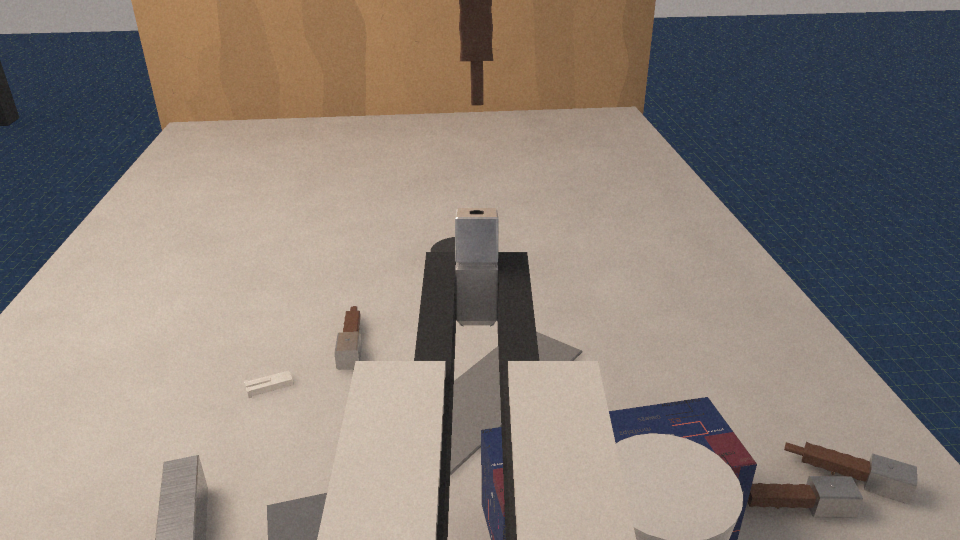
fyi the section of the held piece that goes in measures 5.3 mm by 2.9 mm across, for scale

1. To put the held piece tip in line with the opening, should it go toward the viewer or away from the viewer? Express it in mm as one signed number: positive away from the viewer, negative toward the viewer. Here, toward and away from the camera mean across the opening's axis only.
-3
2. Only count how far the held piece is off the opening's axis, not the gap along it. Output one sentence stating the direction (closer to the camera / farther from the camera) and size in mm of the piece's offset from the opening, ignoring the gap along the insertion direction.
The piece is 3 mm farther from the camera.
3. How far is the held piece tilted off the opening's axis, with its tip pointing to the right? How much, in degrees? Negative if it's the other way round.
+1
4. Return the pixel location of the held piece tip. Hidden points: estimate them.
(477, 104)
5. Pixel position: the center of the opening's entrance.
(476, 212)
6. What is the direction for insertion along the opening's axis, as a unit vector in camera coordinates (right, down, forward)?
[0.00, 0.96, 0.27]
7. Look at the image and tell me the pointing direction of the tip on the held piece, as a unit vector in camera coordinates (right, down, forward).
[0.02, 0.96, 0.28]
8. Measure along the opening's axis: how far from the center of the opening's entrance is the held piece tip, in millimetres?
25 mm
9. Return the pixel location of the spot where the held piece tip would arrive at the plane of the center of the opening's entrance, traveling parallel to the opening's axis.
(477, 210)
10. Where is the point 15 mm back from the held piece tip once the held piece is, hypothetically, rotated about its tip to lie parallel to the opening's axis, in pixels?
(477, 38)
